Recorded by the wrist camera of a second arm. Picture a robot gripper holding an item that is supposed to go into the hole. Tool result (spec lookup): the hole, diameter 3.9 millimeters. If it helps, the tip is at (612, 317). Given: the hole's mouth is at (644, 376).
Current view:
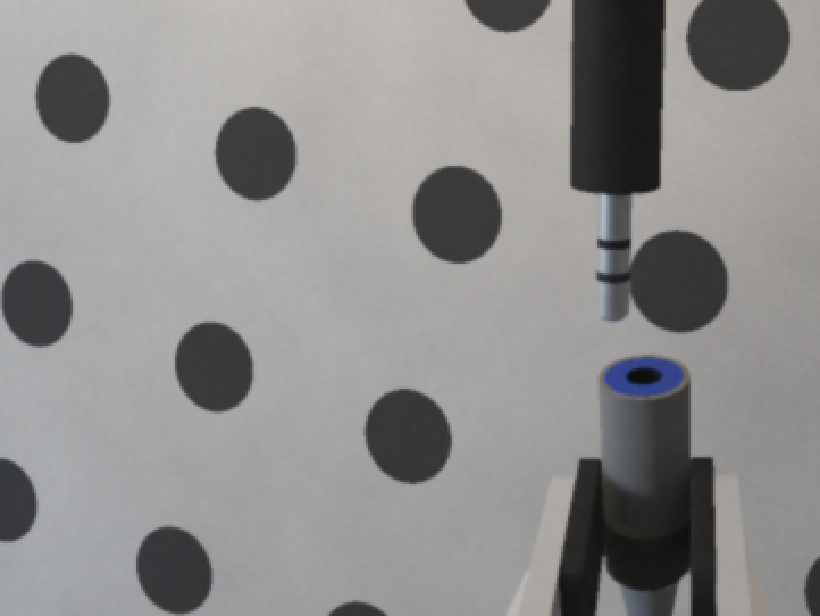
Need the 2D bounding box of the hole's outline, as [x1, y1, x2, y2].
[625, 367, 662, 385]
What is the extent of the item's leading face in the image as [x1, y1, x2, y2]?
[600, 313, 624, 321]
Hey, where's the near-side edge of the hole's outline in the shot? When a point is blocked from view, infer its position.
(644, 385)
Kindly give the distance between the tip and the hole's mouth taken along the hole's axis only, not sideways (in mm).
6.1 mm
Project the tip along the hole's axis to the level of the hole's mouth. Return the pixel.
(614, 370)
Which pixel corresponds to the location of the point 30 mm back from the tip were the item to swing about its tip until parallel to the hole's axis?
(602, 31)
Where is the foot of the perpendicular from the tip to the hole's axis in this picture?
(643, 323)
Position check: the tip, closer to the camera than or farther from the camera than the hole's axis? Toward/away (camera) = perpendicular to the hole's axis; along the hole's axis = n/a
Farther
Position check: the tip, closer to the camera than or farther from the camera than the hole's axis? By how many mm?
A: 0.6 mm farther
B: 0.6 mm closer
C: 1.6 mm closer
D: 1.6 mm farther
D
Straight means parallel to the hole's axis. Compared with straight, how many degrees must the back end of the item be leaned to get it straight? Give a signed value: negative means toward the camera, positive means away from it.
-6°
